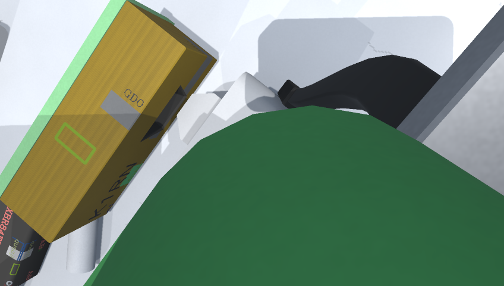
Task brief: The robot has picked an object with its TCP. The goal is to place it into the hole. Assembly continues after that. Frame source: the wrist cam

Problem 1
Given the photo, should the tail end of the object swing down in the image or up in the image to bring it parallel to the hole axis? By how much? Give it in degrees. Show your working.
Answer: Tip at [186, 104]
10 mm back along its center line: [203, 118]
If it were straight, that would be at [203, 118]
The difference has a component of 0.1 px up in the image
At about 2.25 px/mm, that's 0.1 / 2.25 = 0.0 mm
Its tail end leans asin(0.0 / 10) = 0° that way
=> 0°

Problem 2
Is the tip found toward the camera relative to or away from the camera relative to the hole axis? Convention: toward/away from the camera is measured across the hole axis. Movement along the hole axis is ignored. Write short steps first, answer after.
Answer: Tip at [186, 104], hole at [167, 113]
Gap along the axis ≈ 4.9 mm
Pushed straight in, it lands at [178, 97]
Its miss has a component of 1.9 px toward the camera
Scale that way ≈ 0.66 px/mm
Offset = 1.9 / 0.66 = 2.9 mm
=> toward
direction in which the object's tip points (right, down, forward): [-0.78, -0.62, 0.08]
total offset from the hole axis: 9.0 mm
